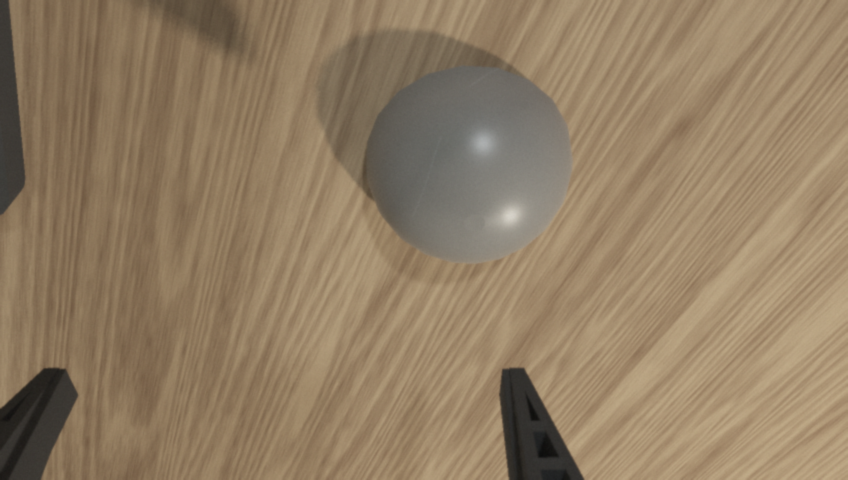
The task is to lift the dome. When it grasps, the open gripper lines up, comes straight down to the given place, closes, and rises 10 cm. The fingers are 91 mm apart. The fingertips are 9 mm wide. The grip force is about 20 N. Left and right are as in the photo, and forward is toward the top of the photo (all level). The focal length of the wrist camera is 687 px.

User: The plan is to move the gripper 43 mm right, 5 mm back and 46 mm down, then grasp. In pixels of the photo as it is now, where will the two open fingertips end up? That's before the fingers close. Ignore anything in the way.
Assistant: (305, 259) and (642, 259)

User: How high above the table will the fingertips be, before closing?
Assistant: 13 mm

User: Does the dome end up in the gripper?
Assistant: No
